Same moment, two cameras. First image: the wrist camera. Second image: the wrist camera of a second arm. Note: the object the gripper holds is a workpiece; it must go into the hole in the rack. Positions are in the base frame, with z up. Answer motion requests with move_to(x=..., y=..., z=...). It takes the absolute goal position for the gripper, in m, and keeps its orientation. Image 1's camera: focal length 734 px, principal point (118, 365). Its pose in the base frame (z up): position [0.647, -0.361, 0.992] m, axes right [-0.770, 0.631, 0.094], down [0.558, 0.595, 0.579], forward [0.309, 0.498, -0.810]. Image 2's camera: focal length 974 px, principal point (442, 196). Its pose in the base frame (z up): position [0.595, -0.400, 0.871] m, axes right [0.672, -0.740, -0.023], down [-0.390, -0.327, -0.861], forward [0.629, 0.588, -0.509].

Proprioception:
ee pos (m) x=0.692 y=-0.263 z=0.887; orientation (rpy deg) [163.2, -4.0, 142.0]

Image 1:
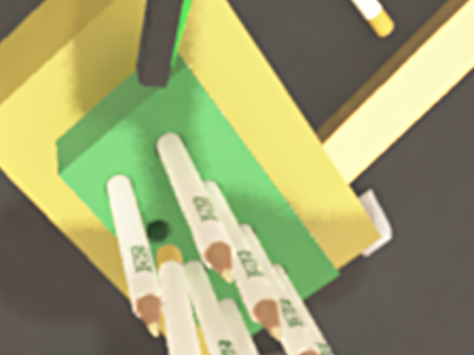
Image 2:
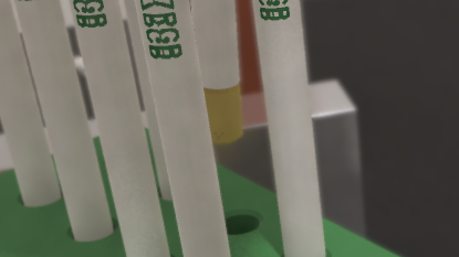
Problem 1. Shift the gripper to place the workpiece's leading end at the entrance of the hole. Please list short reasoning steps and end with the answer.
Now at x=0.692 y=-0.263 z=0.887
Move by x=0.001 y=0.001 z=-0.020
x: 0.692 + 0.001 = 0.693
y: -0.263 + 0.001 = -0.262
z: 0.887 - 0.020 = 0.867
Final answer: move_to(x=0.693, y=-0.262, z=0.867)
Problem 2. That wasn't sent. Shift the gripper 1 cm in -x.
move_to(x=0.682, y=-0.263, z=0.887)
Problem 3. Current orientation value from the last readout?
[163.2, -4.0, 142.0]
